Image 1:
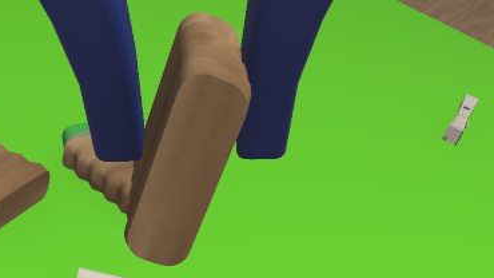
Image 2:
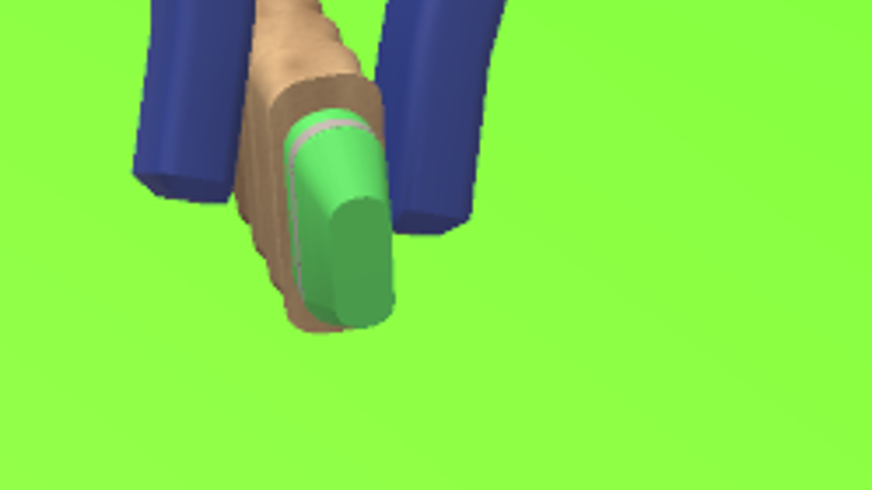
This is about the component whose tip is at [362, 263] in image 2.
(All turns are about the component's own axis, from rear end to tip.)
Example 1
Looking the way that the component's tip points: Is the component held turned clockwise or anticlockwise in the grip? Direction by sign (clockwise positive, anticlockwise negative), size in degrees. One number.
21
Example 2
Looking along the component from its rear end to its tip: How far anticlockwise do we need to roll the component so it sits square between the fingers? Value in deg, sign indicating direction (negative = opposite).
21
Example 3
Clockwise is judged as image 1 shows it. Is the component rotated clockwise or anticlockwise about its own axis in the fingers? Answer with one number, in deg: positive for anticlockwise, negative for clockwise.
-21
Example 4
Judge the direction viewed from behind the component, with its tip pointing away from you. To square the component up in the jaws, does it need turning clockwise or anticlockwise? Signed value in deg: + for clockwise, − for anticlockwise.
-21
